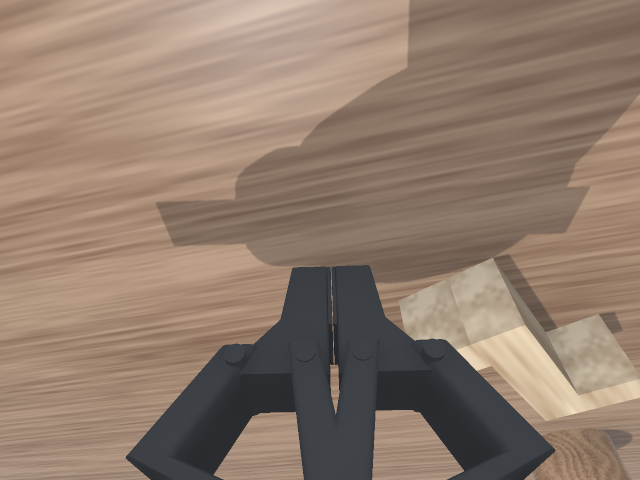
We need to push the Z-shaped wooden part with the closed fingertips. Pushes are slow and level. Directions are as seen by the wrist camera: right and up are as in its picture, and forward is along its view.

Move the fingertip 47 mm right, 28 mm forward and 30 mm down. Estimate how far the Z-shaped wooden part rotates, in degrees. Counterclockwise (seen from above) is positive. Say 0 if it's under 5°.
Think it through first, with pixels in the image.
The push goes from (331, 289) to (457, 361).
In the image, it goes mostly right.
The center of mass is at (521, 347). Projected to the push's height, it's at (532, 371).
The push's line passes below the center of mass.
Pushing right, below the center of mass, turns it counterclockwise.
Answer: 11
